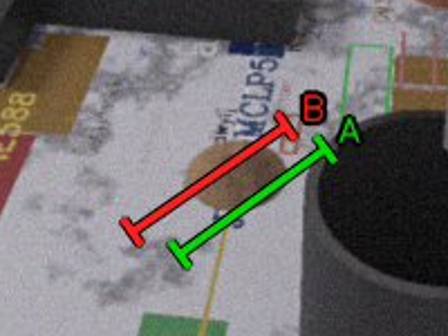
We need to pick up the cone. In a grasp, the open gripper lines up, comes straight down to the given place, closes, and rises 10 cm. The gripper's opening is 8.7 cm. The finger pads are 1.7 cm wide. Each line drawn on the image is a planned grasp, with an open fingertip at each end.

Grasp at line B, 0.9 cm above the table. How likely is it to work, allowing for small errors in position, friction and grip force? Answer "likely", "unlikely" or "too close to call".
unlikely
